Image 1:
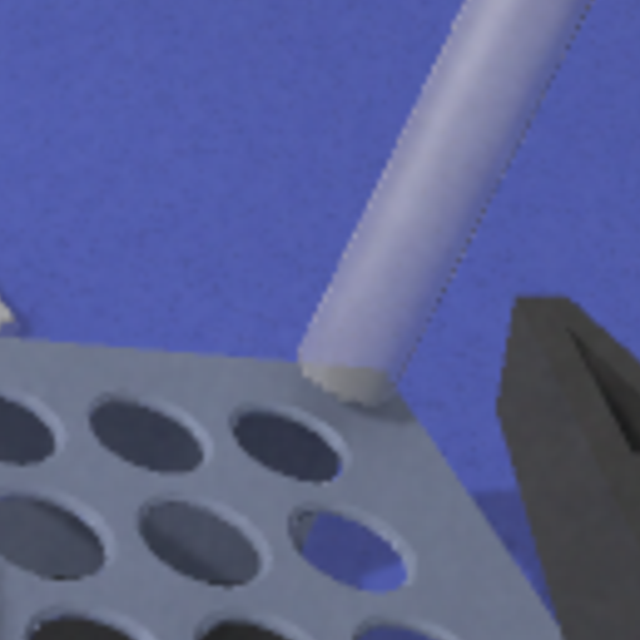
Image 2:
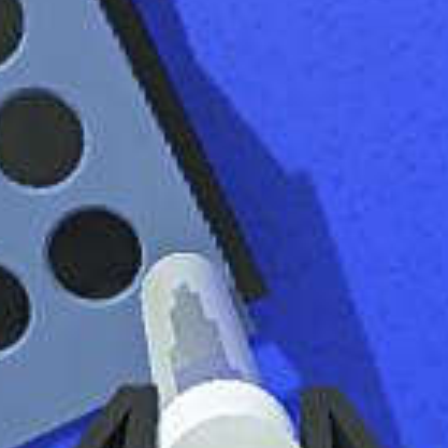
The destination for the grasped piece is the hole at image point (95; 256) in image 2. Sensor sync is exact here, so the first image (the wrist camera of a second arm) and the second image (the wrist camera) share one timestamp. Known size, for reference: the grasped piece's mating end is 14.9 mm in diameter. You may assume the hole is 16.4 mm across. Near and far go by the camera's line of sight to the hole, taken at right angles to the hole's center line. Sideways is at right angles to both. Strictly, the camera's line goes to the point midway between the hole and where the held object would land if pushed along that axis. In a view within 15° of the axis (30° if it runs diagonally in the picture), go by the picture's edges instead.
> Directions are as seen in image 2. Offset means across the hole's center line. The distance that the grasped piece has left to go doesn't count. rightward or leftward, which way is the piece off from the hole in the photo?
rightward
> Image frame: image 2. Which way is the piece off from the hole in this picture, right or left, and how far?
Right, 15 mm
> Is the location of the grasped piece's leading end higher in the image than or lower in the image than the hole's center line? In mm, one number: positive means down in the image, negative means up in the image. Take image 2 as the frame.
6
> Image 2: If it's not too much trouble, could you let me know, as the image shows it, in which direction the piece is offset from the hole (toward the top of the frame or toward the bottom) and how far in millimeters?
Toward the bottom of the frame, 6 mm
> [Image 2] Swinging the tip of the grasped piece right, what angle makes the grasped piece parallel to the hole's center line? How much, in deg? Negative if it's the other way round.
4
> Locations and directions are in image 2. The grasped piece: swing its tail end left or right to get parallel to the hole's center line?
Left
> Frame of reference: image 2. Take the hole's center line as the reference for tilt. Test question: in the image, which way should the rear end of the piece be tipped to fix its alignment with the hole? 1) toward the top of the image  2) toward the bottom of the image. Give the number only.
1
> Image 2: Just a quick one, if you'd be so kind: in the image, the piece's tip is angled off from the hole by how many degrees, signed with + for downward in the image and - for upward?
-2°
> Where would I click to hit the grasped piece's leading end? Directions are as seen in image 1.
(342, 379)
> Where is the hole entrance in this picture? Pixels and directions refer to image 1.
(290, 440)
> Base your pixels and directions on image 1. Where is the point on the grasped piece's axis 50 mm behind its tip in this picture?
(492, 74)
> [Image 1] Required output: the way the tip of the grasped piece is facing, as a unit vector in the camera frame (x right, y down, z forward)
[-0.33, 0.83, 0.44]
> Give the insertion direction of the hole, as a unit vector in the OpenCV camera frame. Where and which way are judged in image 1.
[-0.27, 0.82, 0.51]
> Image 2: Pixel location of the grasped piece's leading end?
(183, 293)
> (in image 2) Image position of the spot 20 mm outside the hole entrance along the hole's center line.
(86, 279)
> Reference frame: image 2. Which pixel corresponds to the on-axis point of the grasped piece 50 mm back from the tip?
(206, 382)
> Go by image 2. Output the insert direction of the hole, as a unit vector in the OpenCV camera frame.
[-0.02, -0.27, 0.96]
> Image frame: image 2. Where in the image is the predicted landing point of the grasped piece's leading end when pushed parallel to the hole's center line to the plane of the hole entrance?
(183, 289)
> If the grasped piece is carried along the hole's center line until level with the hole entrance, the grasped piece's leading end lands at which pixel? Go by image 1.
(333, 397)
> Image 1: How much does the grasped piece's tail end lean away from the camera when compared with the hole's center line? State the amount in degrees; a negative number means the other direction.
5
